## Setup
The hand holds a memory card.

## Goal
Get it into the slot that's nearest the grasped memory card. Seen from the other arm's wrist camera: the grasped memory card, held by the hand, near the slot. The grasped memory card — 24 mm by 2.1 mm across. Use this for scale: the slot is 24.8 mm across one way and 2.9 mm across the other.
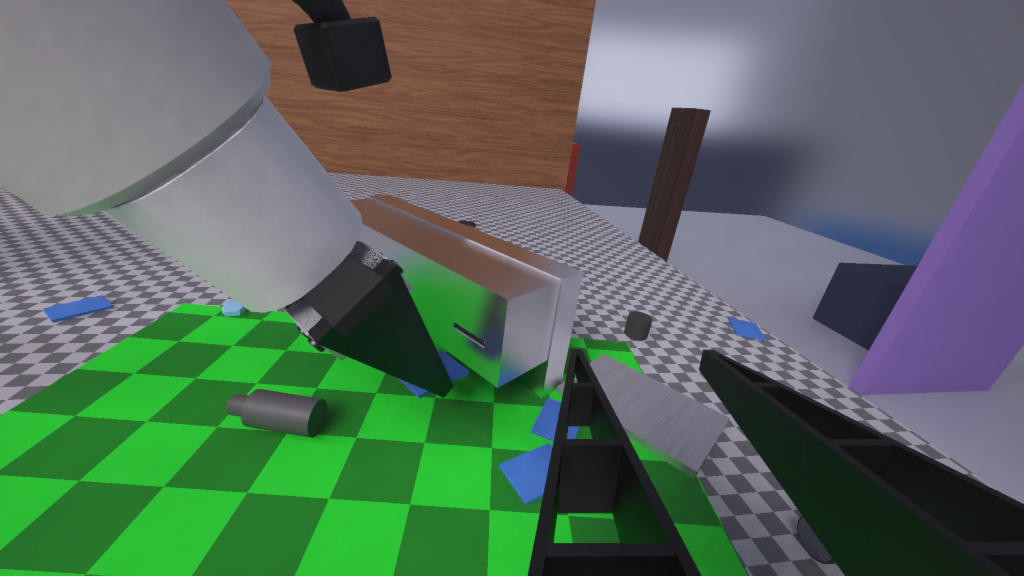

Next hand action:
Move the memory card 11 mm up in the image and 10 mm toward the camera. Then push it straight in.
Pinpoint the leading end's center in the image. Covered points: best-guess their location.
x=455, y=361
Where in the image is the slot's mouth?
x=468, y=334
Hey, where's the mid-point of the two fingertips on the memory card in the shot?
x=431, y=376
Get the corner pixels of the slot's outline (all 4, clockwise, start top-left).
x=454, y=323, x=483, y=342, x=483, y=347, x=454, y=327
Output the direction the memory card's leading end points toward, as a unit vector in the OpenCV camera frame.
[0.70, -0.23, 0.67]
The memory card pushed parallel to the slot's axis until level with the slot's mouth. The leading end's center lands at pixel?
x=466, y=356
